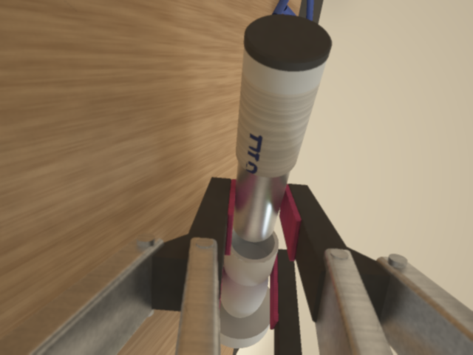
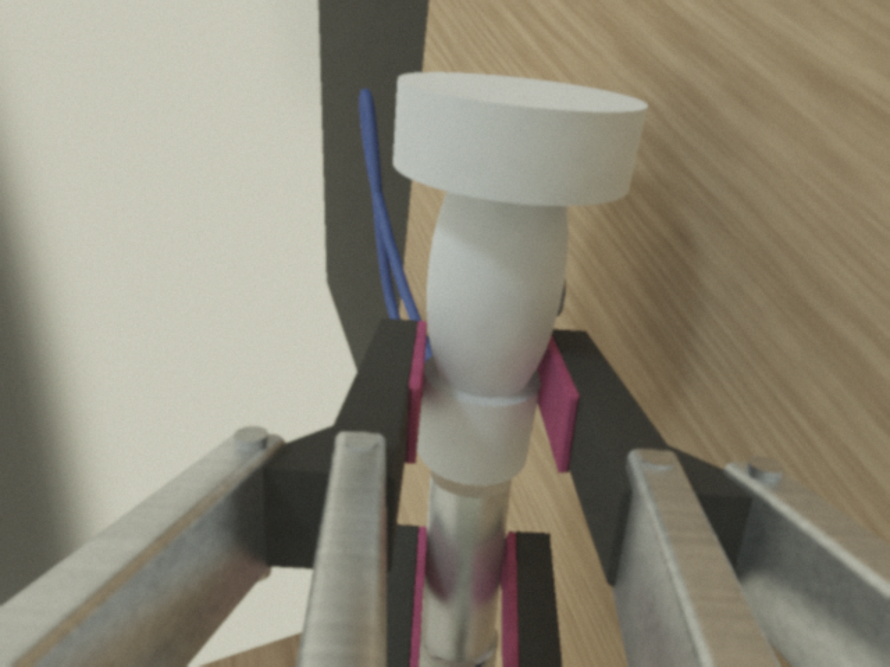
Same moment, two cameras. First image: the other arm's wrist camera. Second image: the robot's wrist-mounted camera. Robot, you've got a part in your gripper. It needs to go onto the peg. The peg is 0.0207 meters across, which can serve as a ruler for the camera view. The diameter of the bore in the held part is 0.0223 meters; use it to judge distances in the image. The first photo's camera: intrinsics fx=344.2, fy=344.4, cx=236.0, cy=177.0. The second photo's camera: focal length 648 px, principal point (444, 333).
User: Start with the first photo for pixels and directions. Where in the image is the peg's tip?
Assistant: (253, 222)
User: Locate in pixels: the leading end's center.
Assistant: (252, 240)
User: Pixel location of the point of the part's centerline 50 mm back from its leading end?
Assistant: (242, 289)
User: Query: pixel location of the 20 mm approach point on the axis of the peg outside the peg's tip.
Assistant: (249, 242)
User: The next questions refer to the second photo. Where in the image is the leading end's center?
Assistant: (471, 449)
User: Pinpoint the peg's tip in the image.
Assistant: (471, 474)
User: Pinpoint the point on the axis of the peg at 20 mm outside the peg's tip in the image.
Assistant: (477, 403)
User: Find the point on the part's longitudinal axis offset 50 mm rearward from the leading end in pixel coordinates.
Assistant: (498, 255)
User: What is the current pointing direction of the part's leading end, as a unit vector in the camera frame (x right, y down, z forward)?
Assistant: [-0.09, 0.89, 0.45]
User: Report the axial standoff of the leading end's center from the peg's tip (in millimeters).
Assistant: 9.6 mm
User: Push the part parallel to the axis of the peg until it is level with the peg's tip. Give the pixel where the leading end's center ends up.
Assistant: (468, 484)
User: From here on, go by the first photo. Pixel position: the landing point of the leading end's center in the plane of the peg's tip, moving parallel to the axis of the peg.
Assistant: (254, 230)
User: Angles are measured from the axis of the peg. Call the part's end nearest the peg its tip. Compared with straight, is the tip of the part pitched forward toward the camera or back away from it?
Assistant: The tip is pitched back away from the camera.
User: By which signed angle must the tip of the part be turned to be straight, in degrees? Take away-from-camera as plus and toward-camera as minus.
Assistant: -8°
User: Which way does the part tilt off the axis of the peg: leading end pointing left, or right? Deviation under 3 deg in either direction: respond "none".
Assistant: none
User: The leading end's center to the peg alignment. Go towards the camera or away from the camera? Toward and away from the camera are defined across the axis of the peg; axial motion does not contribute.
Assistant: Away
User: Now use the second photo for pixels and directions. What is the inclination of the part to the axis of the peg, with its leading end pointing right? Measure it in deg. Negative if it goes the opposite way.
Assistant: -2
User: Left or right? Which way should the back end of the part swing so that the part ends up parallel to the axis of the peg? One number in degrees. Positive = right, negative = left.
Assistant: -2
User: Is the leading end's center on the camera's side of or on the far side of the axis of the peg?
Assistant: Camera's side
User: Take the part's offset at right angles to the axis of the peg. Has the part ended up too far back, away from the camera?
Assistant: No
